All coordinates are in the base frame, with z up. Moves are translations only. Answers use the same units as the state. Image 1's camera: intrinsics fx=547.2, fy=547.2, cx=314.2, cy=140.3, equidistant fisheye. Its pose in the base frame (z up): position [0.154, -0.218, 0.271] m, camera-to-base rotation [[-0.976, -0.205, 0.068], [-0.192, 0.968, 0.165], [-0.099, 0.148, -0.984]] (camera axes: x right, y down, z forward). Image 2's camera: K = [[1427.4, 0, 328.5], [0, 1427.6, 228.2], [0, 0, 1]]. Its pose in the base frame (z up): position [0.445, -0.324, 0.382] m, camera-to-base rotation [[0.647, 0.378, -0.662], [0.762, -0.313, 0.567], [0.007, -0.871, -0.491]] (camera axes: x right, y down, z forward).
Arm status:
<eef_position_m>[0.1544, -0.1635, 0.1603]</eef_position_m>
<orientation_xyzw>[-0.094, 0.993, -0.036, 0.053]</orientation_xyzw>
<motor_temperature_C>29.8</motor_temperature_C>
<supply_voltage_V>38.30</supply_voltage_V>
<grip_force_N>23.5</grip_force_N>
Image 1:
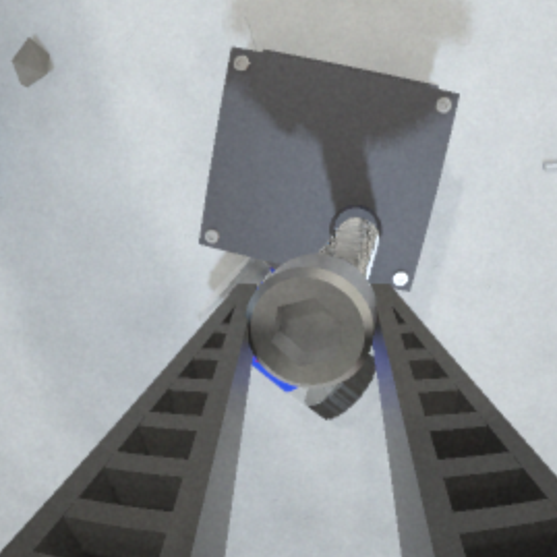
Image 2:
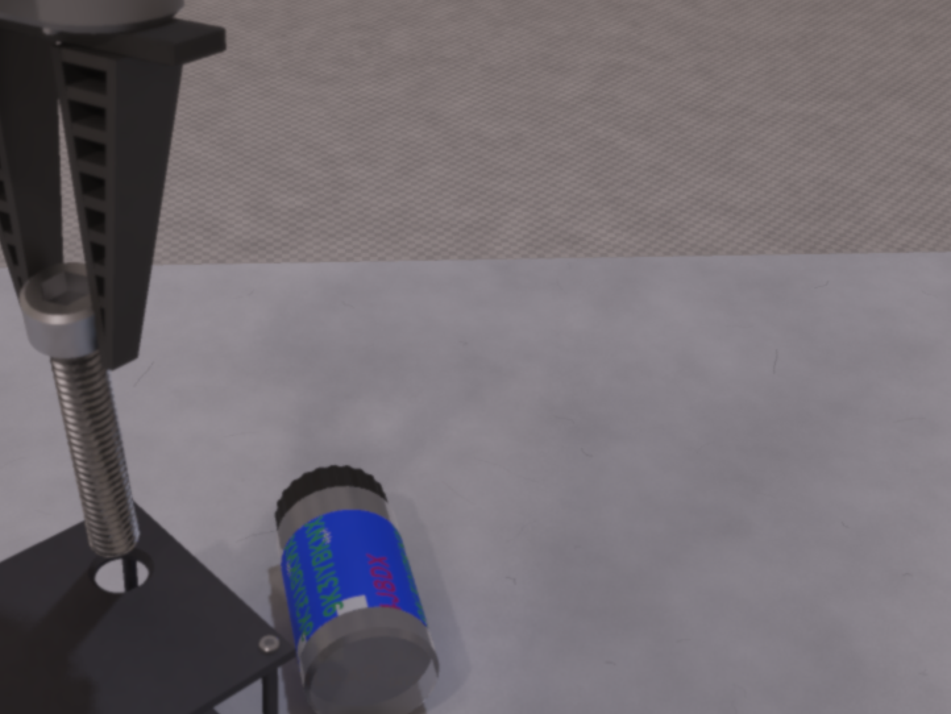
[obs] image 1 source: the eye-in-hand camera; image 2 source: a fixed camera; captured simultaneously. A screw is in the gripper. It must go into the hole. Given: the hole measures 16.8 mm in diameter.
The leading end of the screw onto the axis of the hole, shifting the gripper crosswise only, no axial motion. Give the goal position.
[0.1552, -0.1625, 0.1603]

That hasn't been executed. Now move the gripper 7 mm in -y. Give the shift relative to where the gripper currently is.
[0.0000, -0.0070, 0.0000]
